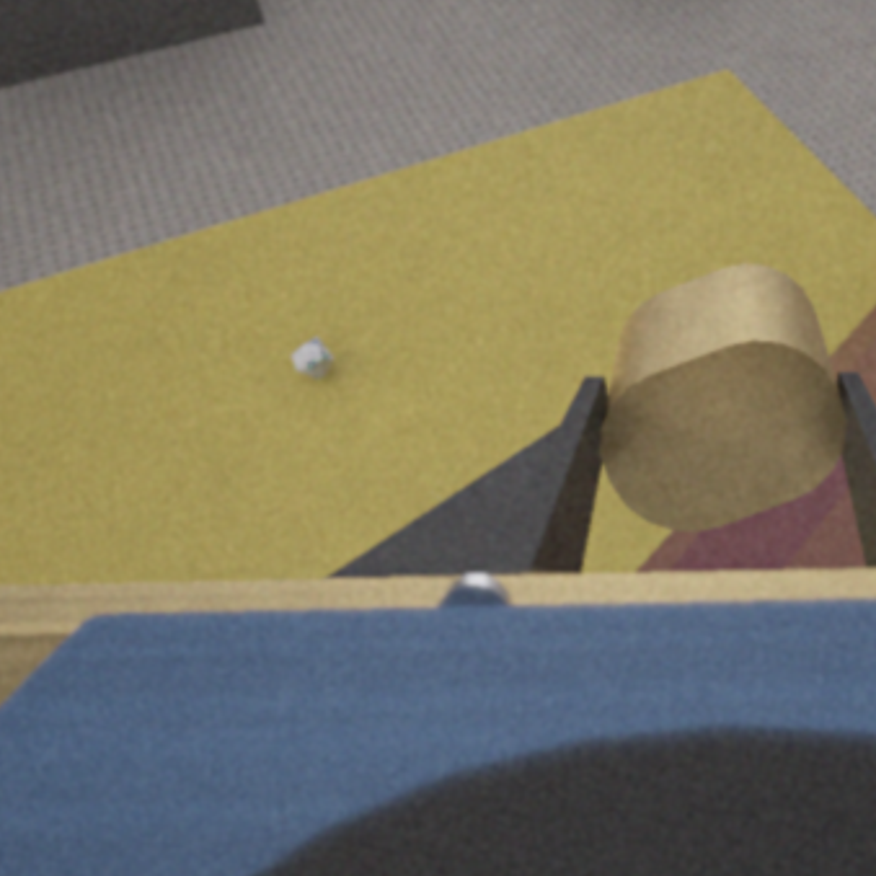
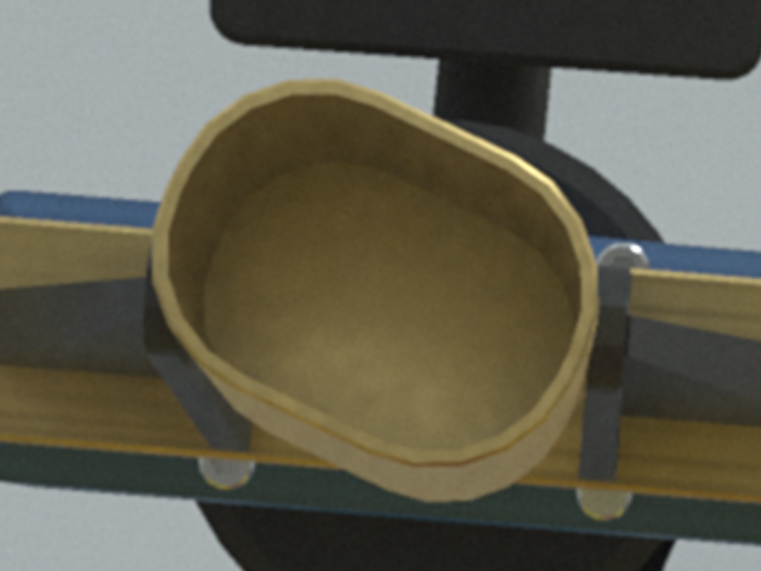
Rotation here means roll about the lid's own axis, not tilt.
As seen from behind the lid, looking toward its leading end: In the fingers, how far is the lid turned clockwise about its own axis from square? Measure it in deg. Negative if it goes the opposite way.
-21
